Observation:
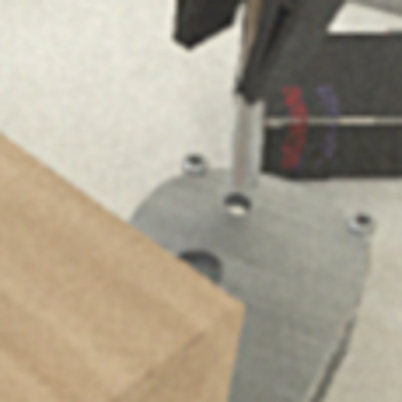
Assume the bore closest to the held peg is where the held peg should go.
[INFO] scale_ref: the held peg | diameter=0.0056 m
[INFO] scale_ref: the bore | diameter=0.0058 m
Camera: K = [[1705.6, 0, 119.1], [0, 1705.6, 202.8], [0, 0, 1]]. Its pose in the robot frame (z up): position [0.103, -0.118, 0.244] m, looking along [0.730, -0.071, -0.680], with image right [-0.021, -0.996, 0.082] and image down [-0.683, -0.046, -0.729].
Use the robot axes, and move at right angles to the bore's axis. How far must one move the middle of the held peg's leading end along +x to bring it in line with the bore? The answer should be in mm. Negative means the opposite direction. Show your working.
Move right ≈ -0.5 mm, along [-0.19, -0.98, 0.00]
Move to the far side ≈ -0.6 mm, along [0.98, -0.19, 0.00]
x: -0.5 × -0.19 + -0.6 × 0.98 = -0.5 mm
Answer: -0.5
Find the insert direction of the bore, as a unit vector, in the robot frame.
[0.00, 0.00, -1.00]
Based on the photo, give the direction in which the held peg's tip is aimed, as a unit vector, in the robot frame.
[-0.36, -0.02, -0.93]
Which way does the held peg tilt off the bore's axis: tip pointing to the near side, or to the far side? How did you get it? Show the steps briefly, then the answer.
If it were straight, the held peg would be seen about 48° from end-on
It's seen about 69° from end-on
Its rear end leans 69 - 48 = 21° to the far side, so its tip points to the near side
Answer: near side
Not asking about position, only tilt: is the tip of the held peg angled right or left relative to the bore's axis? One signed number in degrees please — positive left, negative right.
-5
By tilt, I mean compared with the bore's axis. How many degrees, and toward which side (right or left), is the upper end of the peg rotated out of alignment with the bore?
5° to the left
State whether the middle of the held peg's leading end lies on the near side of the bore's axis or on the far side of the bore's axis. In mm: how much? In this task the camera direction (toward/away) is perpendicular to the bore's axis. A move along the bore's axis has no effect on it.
0.6 mm to the far side
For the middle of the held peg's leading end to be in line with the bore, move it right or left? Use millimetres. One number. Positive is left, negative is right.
0.5
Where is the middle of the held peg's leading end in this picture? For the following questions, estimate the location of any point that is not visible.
[243, 184]
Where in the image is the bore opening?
[237, 202]
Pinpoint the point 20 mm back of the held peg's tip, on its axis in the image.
[251, 86]
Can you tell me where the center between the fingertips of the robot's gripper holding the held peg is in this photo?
[234, 59]
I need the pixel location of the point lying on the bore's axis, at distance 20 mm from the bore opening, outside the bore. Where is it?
[251, 125]
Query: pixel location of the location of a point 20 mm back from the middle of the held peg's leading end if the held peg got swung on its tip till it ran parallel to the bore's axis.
[257, 105]
